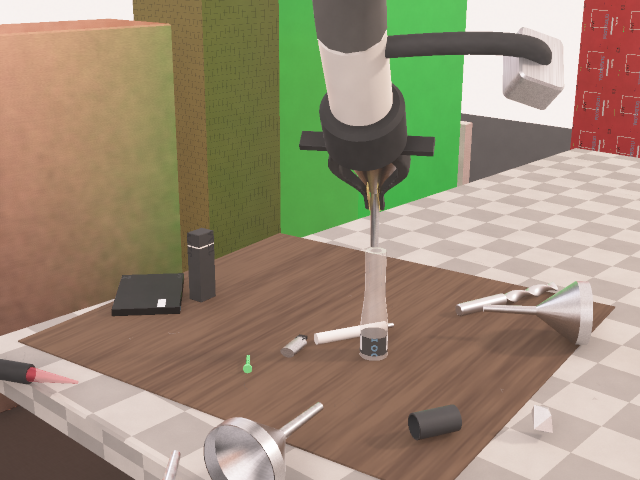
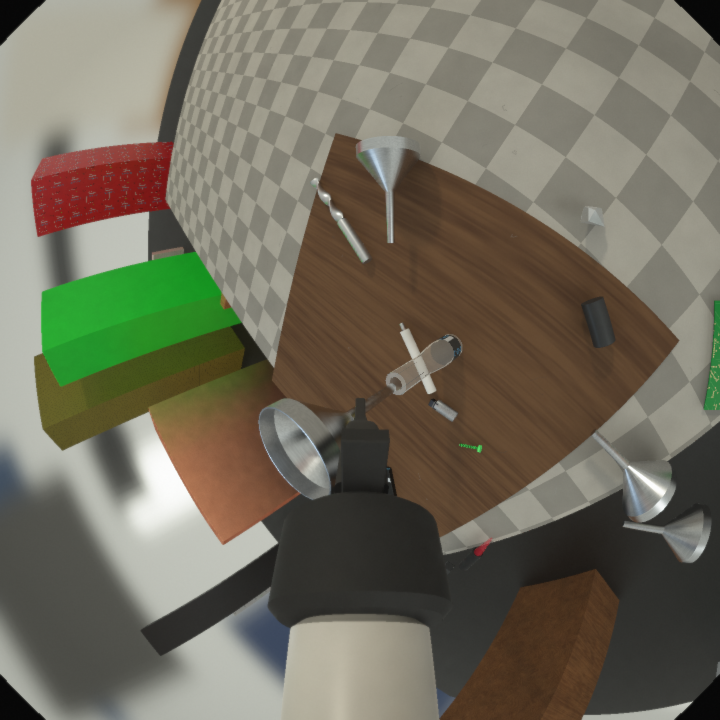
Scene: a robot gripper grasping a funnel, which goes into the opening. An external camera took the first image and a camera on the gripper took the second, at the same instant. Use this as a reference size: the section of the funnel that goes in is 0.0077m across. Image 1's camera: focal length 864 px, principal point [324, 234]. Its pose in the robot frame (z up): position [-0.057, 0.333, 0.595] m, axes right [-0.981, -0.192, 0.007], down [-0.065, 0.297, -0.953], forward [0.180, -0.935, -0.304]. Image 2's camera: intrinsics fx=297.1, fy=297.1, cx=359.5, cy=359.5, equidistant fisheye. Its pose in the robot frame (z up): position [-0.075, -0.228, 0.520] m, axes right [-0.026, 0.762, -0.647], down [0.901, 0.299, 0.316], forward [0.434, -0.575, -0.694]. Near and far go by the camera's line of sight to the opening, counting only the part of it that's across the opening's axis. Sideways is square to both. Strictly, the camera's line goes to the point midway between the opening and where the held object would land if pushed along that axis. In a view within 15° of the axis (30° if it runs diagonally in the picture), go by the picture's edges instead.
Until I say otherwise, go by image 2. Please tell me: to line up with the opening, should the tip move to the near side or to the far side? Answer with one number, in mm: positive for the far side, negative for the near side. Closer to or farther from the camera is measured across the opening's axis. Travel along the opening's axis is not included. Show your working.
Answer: Image 2: tip at [392, 387], opening at [395, 383]
Image 1: tip at [374, 246], opening at [376, 250]
Let g be the gap along the axis, d the offset away from image 2's camera, and s the offset downward in image 2
s ≈ 0.8 mm
In image 2 it looks 3.2 mm out along the axis: 0.67 g + 0.74 d = 3.2
In image 1 it looks 3.3 mm out along the axis: 0.95 g + 0.24 d - 0.21 s = 3.3
Solving: g = 3.3 mm, d = 1.3 mm
Final answer: -1.3
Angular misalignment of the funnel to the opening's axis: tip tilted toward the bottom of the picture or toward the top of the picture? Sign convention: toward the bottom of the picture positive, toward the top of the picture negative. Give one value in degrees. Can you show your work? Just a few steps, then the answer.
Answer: Tip at [392, 387]
50 mm back along its center line: [342, 422]
If it were straight, that would be at [341, 421]
The difference has a component of 1.7 px toward the bottom of the picture
At about 1.78 px/mm, that's 1.7 / 1.78 = 1.0 mm
Its rear end leans asin(1.0 / 50) = 1° that way, so its tip points toward the top of the picture
Final answer: -1
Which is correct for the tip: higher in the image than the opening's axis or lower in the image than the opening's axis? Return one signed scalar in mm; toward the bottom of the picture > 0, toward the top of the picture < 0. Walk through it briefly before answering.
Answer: Tip at [392, 387], opening at [395, 383]
Gap along the axis ≈ 3.3 mm
Pushed straight in, it lands at [395, 385]
Its miss has a component of 1.1 px toward the bottom of the picture
Scale that way ≈ 1.47 px/mm
Offset = 1.1 / 1.47 = 0.7 mm
Final answer: 0.7
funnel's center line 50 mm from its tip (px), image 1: [375, 186]
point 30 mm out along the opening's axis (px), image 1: [377, 214]
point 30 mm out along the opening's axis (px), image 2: [367, 402]
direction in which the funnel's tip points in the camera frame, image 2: [0.64, -0.33, 0.70]
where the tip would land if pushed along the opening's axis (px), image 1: [374, 250]
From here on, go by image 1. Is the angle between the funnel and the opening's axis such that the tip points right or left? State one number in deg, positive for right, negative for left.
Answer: 1
